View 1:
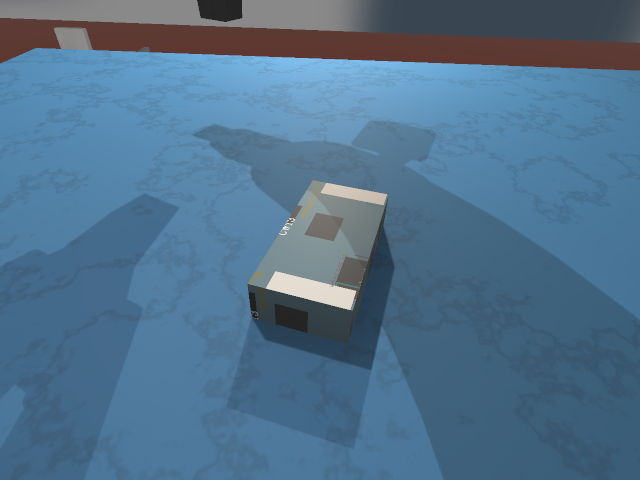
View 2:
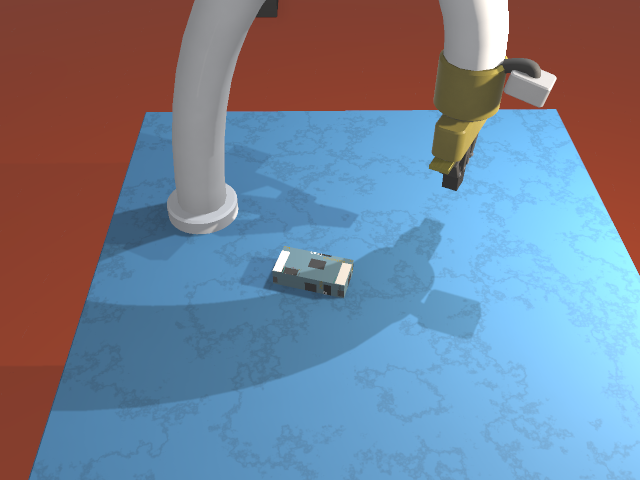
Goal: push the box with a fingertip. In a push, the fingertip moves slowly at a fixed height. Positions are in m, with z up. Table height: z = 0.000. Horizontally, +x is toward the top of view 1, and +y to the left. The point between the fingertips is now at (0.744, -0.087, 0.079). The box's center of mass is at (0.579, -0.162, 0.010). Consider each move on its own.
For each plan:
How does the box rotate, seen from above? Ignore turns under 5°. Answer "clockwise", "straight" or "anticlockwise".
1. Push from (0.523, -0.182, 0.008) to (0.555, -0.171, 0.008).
clockwise
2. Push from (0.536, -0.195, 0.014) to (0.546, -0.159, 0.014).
clockwise
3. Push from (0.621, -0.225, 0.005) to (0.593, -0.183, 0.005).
anticlockwise
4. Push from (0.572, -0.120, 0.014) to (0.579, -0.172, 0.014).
anticlockwise
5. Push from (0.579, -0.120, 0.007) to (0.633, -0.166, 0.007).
clockwise
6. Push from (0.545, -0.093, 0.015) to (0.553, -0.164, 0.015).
anticlockwise
